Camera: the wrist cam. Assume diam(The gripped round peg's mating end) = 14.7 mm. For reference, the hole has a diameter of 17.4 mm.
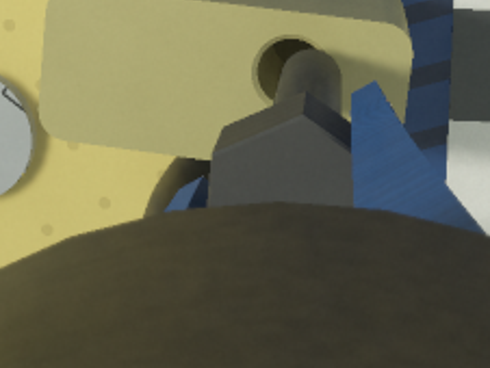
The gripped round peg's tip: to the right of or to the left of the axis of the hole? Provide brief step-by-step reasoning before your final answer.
Tip at (311, 77), hole at (291, 74)
Gap along the axis ≈ 2.7 mm
Pushed straight in, it lands at (311, 75)
Its miss has a component of 20.3 px to the right
Scale that way ≈ 4.05 px/mm
Offset = 20.3 / 4.05 = 5.0 mm
Final answer: right

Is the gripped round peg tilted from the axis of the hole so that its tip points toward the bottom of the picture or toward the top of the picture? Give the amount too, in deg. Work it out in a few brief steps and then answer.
Tip at (311, 77)
50 mm back along its center line: (303, 136)
If it were straight, that would be at (297, 138)
The difference has a component of 2.2 px toward the top of the picture
At about 4.96 px/mm, that's 2.2 / 4.96 = 0.4 mm
Its rear end leans asin(0.4 / 50) = 0° that way
Final answer: 0 degrees

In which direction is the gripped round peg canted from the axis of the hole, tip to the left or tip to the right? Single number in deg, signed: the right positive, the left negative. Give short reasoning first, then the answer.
Tip at (311, 77)
50 mm back along its center line: (303, 136)
If it were straight, that would be at (297, 138)
The difference has a component of 5.8 px to the right
At about 5.13 px/mm, that's 5.8 / 5.13 = 1.1 mm
Its rear end leans asin(1.1 / 50) = 1° that way, so its tip points to the left
Final answer: -1
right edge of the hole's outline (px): (326, 74)
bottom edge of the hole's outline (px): (291, 108)
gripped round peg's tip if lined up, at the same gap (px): (290, 76)
